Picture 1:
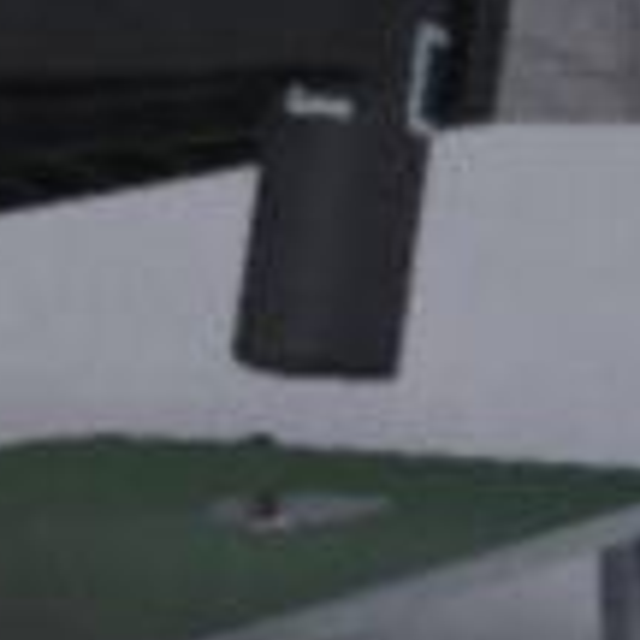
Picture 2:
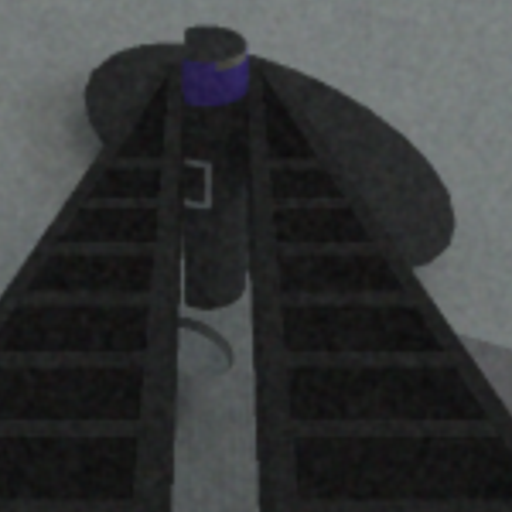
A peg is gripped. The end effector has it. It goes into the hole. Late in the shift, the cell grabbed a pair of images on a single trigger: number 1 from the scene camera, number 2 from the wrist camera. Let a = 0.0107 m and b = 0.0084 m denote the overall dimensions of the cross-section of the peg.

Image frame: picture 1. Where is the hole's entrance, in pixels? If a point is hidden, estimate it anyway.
(296, 505)
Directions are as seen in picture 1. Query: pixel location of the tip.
(314, 373)
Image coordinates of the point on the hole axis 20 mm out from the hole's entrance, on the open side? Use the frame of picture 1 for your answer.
(276, 195)
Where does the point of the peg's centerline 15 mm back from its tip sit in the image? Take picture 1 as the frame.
(347, 143)
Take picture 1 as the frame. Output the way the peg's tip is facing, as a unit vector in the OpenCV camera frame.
[-0.11, 0.98, -0.16]
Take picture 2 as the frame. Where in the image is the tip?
(207, 287)
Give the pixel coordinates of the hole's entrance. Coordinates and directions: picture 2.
(193, 346)
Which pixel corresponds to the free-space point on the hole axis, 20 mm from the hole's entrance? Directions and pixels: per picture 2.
(241, 225)
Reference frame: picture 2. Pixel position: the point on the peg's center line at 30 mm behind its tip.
(207, 92)
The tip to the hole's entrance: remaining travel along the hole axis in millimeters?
8.5 mm
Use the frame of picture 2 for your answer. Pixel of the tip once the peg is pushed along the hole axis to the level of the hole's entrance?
(187, 338)
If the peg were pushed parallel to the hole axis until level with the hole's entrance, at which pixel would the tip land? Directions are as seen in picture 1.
(322, 504)
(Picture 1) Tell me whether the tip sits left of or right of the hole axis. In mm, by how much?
Right, 1.6 mm
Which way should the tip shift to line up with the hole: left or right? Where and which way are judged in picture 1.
Left
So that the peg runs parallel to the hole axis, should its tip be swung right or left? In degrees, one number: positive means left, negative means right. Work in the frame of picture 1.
-12
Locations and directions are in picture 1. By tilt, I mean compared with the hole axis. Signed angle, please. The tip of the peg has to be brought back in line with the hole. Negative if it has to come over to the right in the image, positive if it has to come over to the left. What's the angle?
-12°
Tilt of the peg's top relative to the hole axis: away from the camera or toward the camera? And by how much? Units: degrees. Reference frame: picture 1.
Away, 16 degrees
